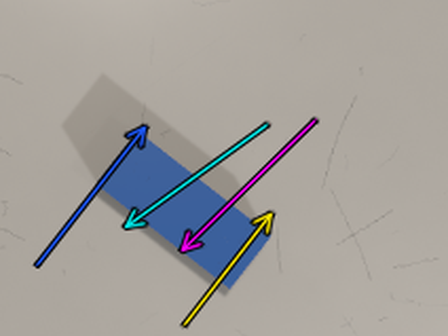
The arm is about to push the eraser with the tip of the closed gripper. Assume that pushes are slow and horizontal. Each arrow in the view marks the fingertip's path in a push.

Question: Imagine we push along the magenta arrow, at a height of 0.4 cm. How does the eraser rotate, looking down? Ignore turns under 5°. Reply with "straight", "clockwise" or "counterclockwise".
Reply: clockwise
